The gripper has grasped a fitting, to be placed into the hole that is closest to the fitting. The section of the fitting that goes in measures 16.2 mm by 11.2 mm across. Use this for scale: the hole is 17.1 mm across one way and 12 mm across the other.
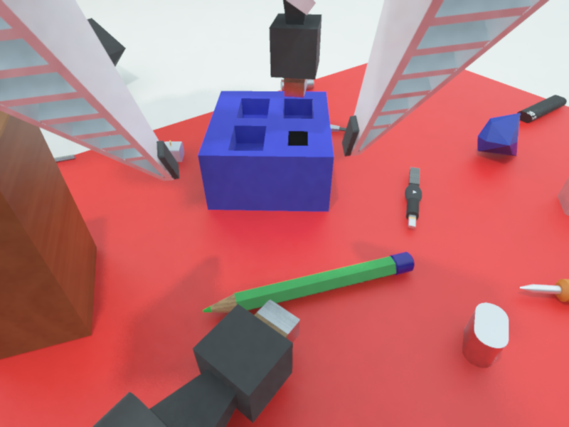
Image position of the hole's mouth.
(298, 138)
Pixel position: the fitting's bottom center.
(295, 91)
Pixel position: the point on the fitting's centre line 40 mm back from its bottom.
(296, 15)
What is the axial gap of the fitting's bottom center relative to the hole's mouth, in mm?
26.8 mm
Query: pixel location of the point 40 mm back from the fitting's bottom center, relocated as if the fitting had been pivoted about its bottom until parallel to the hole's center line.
(296, 15)
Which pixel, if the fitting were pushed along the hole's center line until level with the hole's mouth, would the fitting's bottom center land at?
(295, 132)
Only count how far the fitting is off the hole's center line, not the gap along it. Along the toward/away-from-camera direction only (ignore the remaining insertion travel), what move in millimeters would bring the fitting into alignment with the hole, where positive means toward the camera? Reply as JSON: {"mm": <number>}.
{"mm": 6.2}
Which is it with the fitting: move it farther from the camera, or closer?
Move it closer to the camera, 6.2 mm.
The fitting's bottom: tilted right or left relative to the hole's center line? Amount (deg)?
0°
